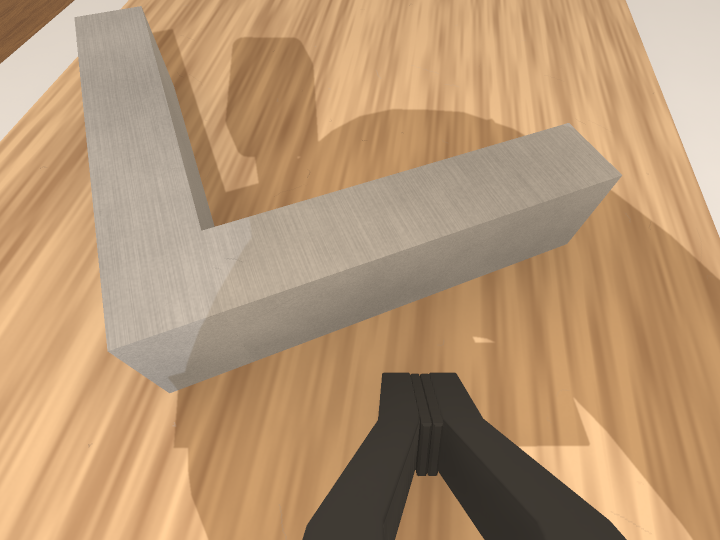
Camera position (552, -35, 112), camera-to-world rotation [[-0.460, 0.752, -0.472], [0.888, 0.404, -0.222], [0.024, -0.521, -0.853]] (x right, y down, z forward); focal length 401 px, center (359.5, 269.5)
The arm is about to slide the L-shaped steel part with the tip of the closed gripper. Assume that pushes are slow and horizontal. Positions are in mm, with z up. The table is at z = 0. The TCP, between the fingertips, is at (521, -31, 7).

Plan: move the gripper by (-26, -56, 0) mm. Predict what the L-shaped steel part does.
It slides along with almost no turn.

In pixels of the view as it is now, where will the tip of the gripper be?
(287, 241)

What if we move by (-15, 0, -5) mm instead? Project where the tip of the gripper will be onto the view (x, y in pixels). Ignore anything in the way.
(435, 353)

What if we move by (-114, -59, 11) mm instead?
(398, 64)

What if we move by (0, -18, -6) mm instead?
(356, 372)

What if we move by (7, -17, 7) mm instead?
(345, 382)

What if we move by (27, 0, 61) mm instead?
(400, 488)

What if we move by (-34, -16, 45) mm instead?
(441, 160)
